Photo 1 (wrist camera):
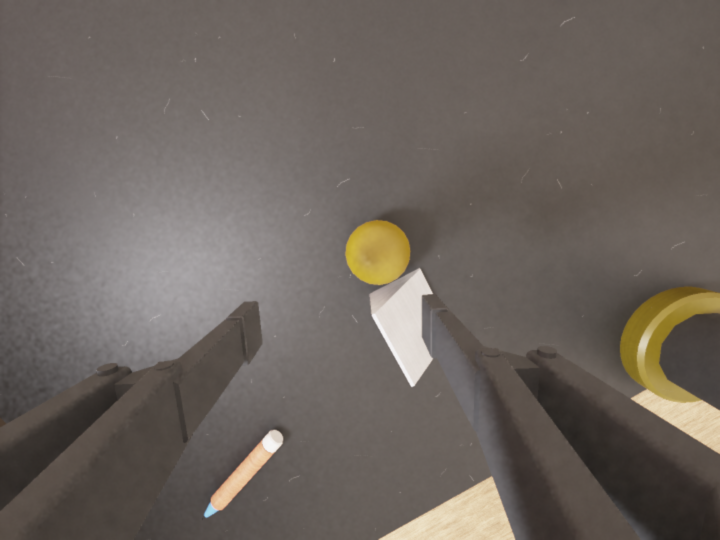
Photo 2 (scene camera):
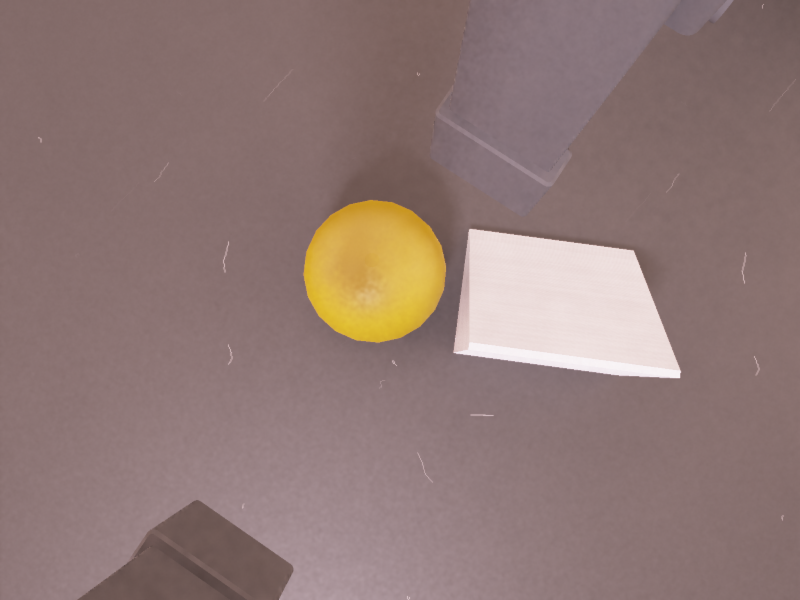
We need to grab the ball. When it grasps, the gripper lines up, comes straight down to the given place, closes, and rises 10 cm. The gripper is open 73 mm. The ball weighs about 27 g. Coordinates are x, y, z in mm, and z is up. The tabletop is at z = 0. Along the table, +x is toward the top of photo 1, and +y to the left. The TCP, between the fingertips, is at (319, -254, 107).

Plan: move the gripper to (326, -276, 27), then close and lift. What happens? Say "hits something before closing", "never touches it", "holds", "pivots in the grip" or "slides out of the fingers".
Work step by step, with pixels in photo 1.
Open fingertips: (325, 270) and (432, 266)
Their height above the table: 27 mm
Way in: clear.
The fingers overlap it by 18 mm from their tips.
Width at the pads: 42 mm
Once gripped, the pads press on it about 15° from head-on.
Weight: about 27 g
Center of mass: (377, 252), 10 mm horizontally from the middle of where it's gripped
The pads can hold that.
Answer: holds

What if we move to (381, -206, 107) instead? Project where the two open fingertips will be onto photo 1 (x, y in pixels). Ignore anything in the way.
(134, 181) and (310, 173)

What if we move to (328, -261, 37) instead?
(301, 270) and (412, 265)
